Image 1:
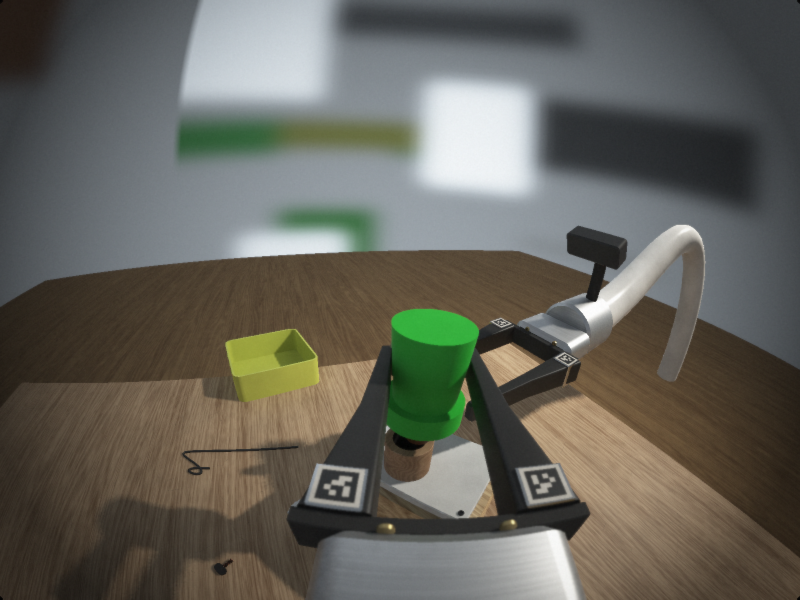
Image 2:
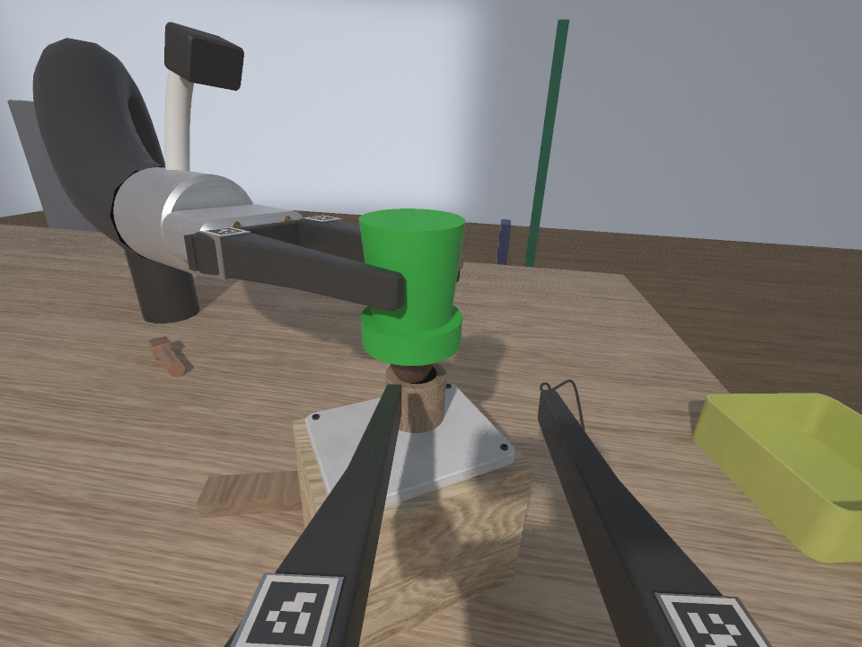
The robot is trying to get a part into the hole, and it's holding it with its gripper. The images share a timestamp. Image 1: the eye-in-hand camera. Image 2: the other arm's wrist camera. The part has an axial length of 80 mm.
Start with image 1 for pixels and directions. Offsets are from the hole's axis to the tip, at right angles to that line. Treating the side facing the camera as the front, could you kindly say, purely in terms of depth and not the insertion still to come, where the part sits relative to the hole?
Behind it
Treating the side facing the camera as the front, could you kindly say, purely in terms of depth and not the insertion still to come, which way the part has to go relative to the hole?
Toward the front
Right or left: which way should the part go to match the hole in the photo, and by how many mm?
Left, 5 mm
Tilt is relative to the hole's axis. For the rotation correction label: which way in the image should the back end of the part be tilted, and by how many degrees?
Left, 2°
